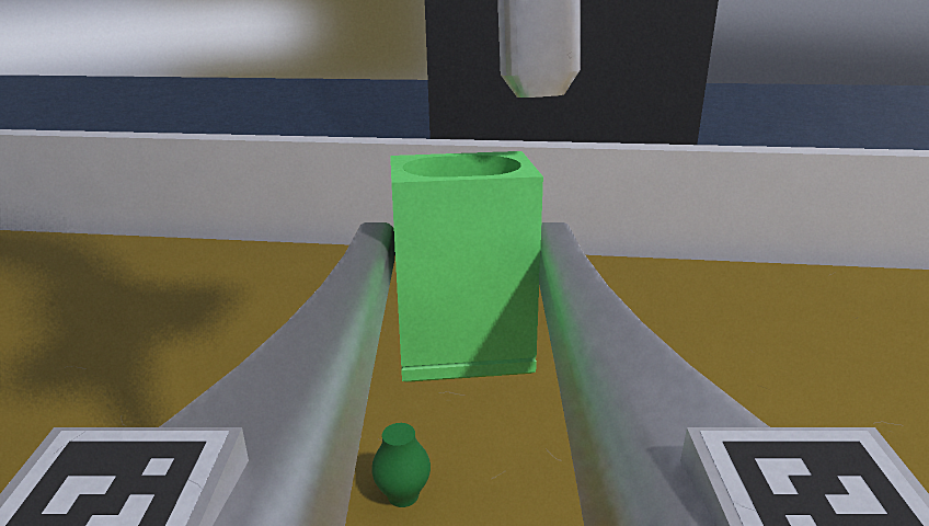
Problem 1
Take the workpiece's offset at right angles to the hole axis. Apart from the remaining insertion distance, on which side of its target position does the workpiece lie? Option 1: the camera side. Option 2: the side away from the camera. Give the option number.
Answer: 2

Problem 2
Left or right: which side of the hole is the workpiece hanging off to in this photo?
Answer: right

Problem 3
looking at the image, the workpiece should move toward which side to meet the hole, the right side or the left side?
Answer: the left side

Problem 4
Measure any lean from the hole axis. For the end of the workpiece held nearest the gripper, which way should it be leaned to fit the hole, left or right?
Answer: right

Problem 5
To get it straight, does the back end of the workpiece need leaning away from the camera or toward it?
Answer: Toward the camera
